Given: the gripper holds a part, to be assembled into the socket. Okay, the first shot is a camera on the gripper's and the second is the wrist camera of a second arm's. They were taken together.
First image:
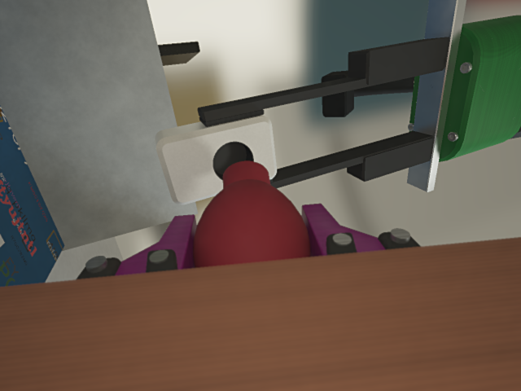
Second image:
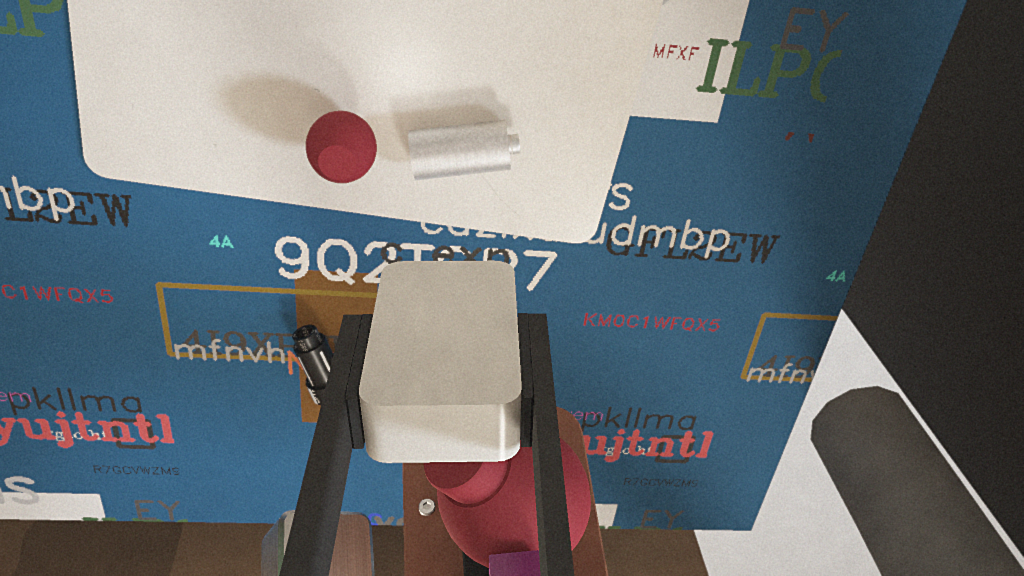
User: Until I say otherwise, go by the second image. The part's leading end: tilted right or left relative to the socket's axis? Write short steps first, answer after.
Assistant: Leading end at (454, 452)
30 mm back along its center line: (518, 497)
If it were straight, that would be at (458, 542)
The difference has a component of 62.5 px right
At about 4.14 px/mm, that's 62.5 / 4.14 = 15.1 mm
Its rear end leans asin(15.1 / 30) = 30° that way, so its leading end points left
Answer: left
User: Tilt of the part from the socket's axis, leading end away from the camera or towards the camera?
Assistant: towards
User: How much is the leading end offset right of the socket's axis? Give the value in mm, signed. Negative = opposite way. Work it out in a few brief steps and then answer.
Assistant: Leading end at (454, 452), socket at (452, 398)
Gap along the axis ≈ 15.7 mm
Pushed straight in, it lands at (452, 398)
Its miss has a component of 0.0 px right
Scale that way ≈ 4.88 px/mm
Offset = 0.0 / 4.88 = 0.0 mm
Answer: 0.0
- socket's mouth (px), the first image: (233, 162)
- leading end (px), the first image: (245, 175)
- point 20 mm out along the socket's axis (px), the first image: (249, 179)
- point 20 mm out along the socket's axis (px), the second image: (455, 466)
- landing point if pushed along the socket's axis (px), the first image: (233, 162)
